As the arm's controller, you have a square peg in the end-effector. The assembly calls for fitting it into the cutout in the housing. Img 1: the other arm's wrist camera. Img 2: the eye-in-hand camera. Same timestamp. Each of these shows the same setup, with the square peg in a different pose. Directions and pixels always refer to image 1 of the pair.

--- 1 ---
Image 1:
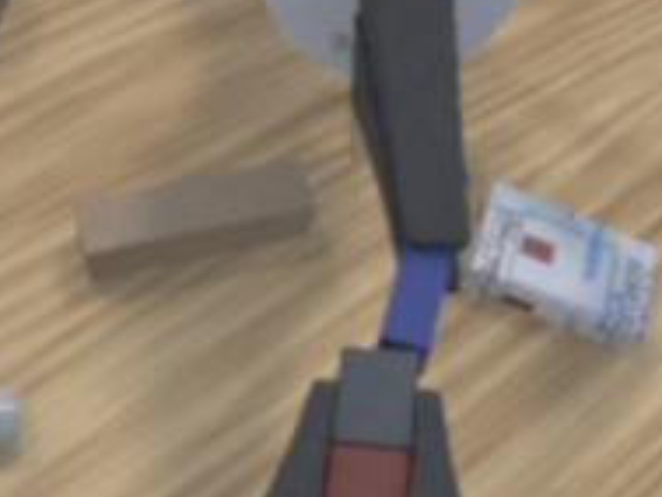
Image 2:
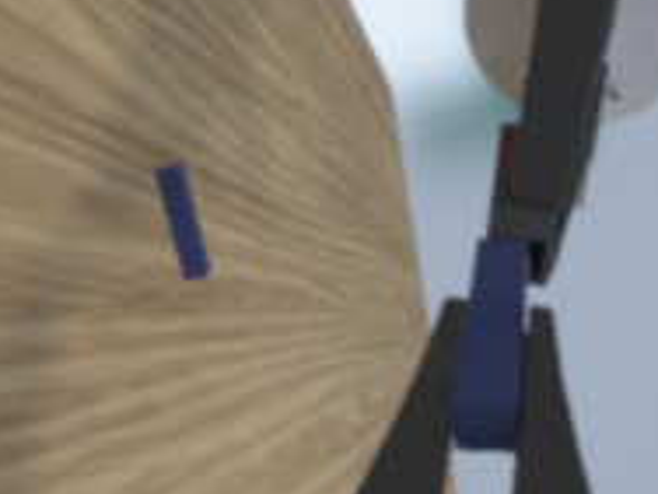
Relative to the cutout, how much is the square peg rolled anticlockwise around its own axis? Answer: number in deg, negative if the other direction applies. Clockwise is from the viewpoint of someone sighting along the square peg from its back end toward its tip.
5

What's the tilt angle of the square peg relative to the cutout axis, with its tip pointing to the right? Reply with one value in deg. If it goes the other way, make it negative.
-8

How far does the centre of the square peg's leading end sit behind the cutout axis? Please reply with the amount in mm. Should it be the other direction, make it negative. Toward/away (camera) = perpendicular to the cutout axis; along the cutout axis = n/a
2.6
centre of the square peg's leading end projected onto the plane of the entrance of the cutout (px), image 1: [398, 380]

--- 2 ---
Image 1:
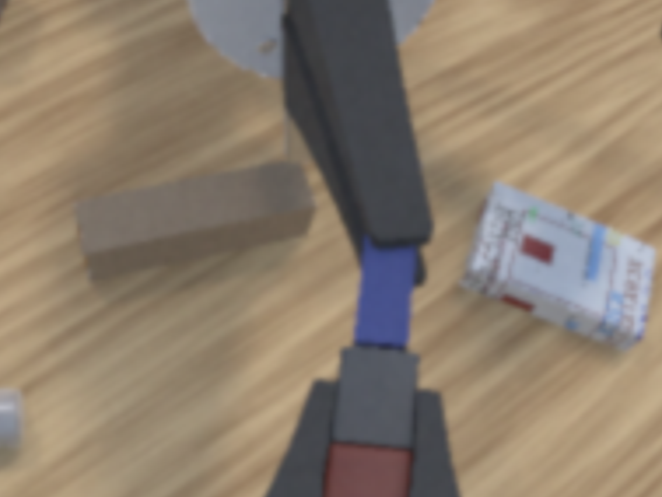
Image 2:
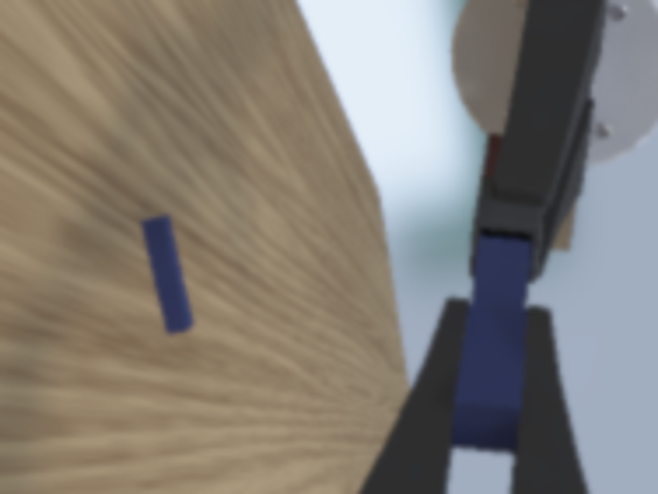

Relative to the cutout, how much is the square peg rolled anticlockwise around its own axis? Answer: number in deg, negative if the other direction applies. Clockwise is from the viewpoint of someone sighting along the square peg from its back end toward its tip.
0

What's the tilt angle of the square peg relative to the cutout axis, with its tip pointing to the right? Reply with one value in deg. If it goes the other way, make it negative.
0

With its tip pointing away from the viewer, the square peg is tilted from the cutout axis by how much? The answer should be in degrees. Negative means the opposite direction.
0

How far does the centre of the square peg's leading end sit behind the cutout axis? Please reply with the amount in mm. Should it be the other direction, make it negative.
0.2
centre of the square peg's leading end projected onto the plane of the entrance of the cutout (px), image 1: [378, 370]

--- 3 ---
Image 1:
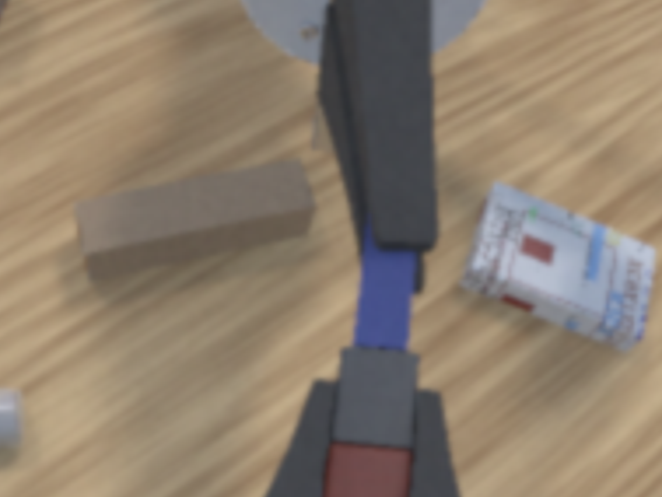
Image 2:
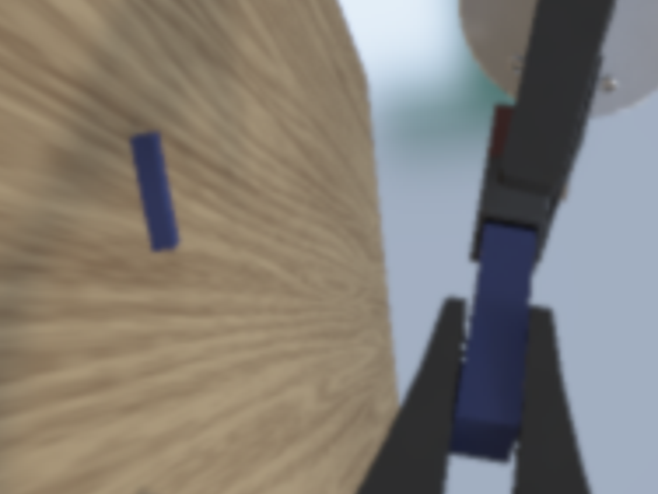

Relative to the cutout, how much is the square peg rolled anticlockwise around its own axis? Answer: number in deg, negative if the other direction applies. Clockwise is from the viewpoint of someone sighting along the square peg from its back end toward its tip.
0

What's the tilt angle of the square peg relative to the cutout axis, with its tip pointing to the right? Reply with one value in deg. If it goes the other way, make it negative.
0

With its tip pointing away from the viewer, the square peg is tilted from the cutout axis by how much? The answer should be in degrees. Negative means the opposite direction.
0

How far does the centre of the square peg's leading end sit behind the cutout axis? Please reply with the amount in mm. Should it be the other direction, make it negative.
0.0
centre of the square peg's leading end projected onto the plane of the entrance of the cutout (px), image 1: [378, 369]
